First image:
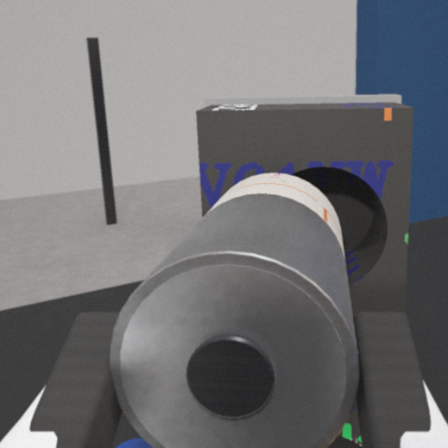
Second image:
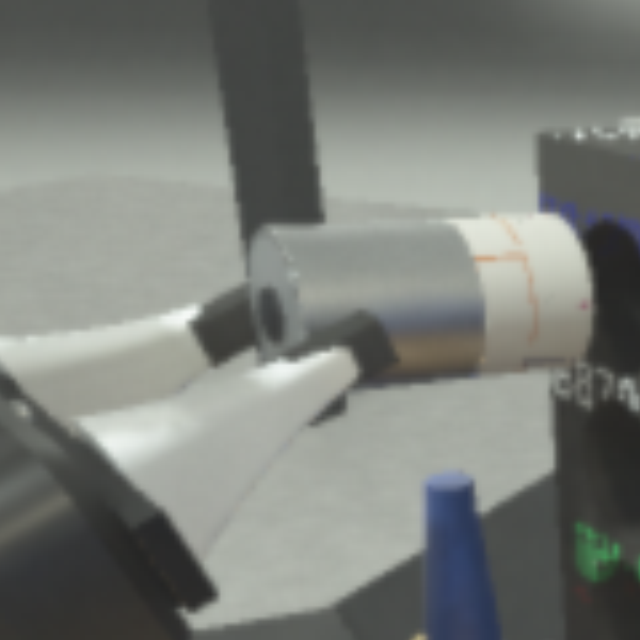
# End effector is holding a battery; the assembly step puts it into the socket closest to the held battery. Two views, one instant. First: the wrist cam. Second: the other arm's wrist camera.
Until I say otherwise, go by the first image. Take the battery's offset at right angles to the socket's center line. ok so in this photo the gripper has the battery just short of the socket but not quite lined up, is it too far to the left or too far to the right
too far to the left
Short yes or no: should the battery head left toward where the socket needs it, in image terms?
No
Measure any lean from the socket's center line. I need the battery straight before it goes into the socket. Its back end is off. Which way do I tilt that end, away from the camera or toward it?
Away from the camera.
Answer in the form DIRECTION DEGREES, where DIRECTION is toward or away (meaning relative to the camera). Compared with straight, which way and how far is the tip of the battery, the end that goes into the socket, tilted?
away 2
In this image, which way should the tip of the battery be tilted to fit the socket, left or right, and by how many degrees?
Left, 3 degrees
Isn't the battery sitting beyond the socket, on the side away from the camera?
No
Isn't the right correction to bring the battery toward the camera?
No
